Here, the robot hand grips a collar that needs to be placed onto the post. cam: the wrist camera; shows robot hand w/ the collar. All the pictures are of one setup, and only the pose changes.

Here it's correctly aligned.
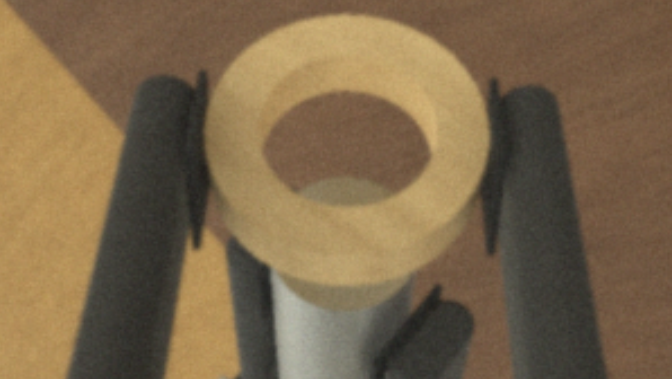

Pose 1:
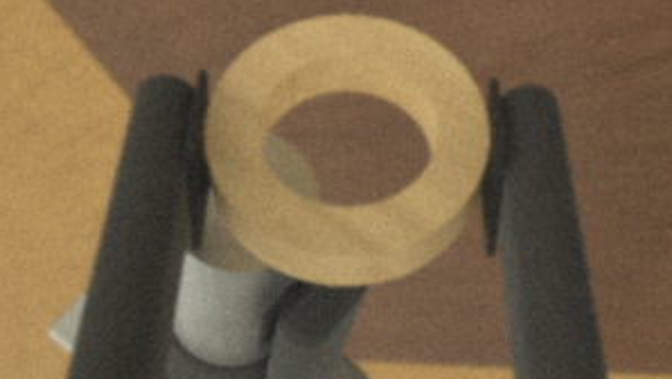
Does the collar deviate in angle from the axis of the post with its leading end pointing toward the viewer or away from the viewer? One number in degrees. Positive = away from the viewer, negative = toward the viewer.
-7
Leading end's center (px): (347, 162)

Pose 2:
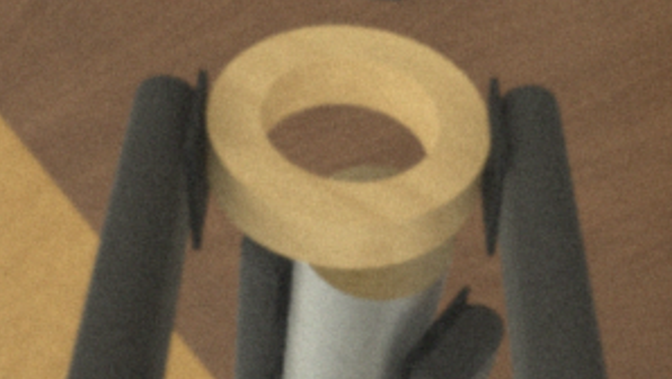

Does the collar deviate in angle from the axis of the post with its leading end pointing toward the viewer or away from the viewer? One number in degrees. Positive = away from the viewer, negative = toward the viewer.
-9
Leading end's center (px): (344, 163)

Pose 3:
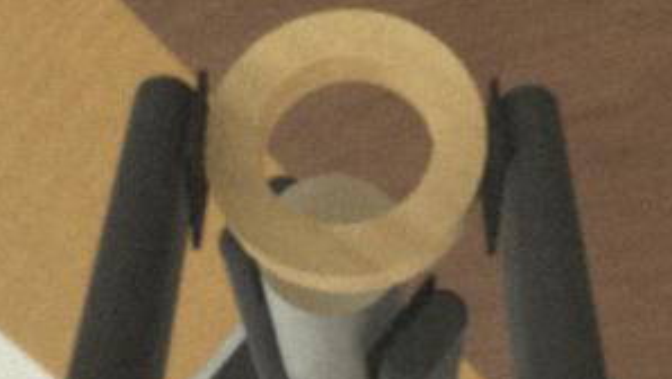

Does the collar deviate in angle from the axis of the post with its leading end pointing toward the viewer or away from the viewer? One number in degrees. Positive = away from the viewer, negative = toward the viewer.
6
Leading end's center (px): (350, 159)

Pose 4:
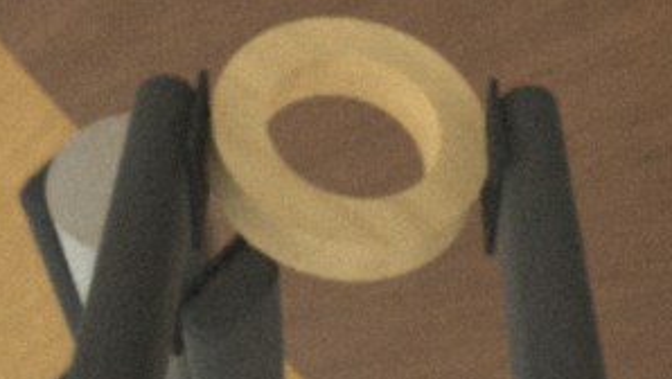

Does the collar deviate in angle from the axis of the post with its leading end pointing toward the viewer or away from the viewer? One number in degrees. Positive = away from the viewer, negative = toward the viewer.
-4
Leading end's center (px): (341, 162)

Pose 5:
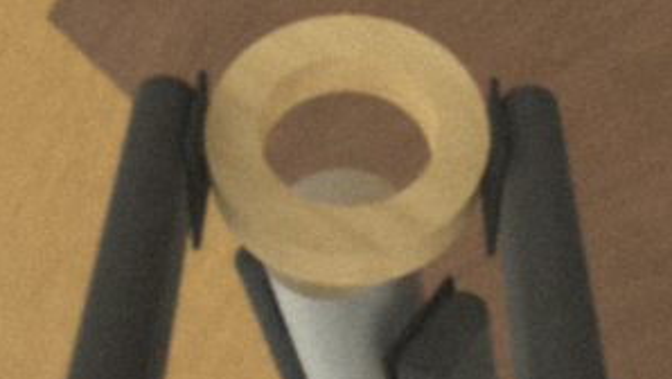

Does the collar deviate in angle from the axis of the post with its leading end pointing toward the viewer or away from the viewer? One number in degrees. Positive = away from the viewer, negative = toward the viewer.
7
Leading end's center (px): (347, 162)

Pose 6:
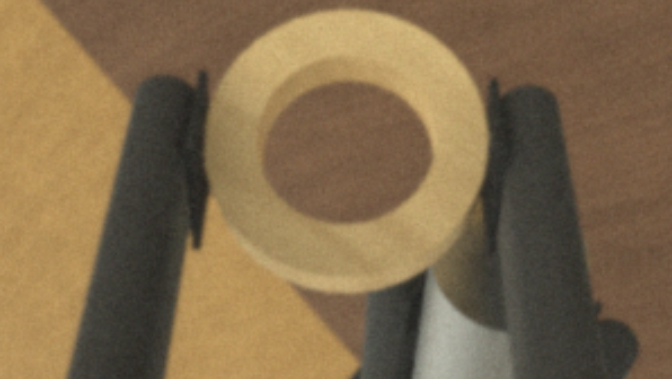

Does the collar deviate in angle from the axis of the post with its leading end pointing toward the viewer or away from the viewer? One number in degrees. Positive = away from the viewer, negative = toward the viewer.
12
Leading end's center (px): (348, 159)

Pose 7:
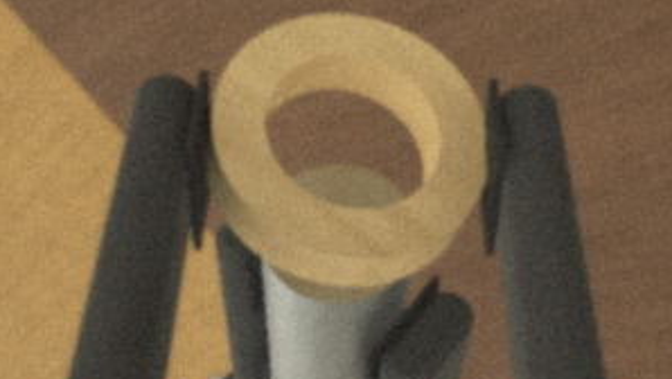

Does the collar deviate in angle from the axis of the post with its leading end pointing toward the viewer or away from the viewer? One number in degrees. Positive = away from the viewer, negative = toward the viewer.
1
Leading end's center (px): (340, 161)
